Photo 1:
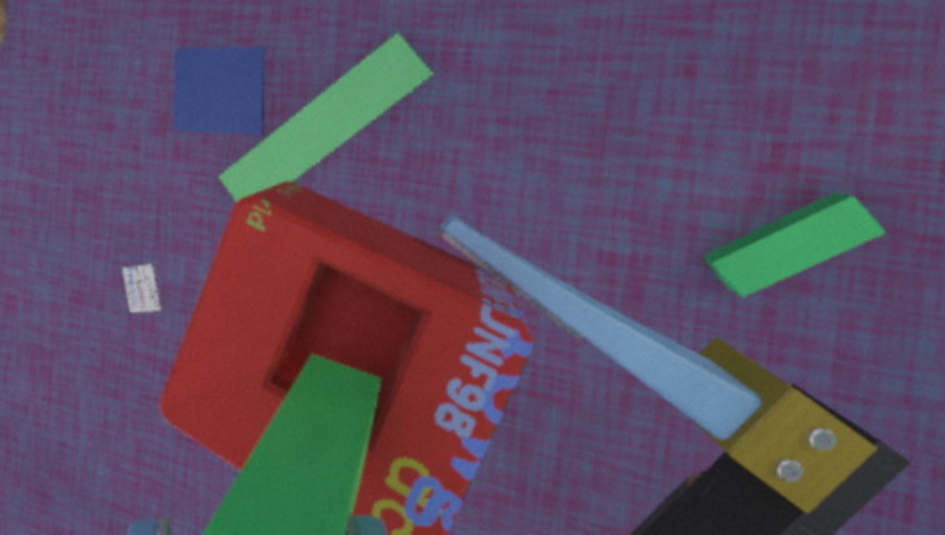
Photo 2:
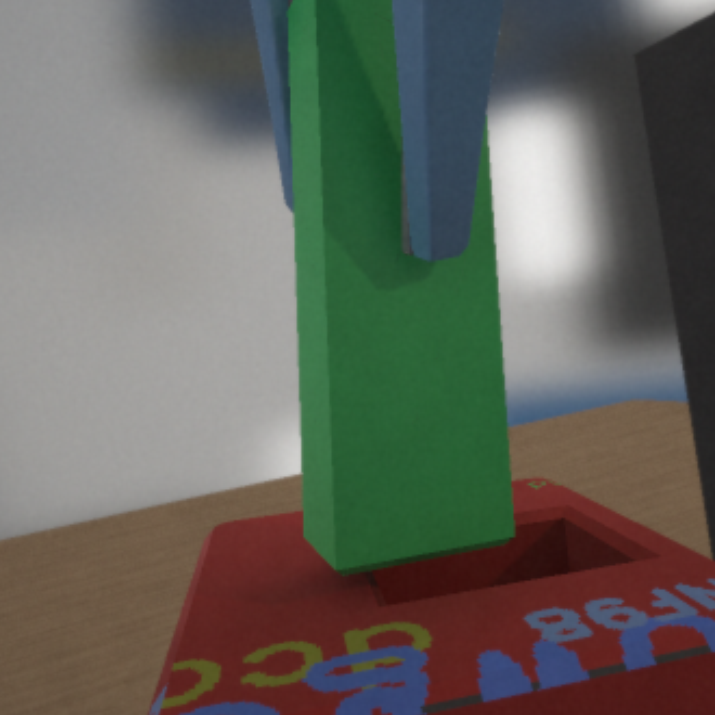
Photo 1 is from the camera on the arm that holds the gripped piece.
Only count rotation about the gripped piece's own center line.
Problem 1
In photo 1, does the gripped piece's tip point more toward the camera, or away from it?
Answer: Away
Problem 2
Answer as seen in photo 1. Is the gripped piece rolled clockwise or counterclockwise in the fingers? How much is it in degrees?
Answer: Clockwise, 14.4°
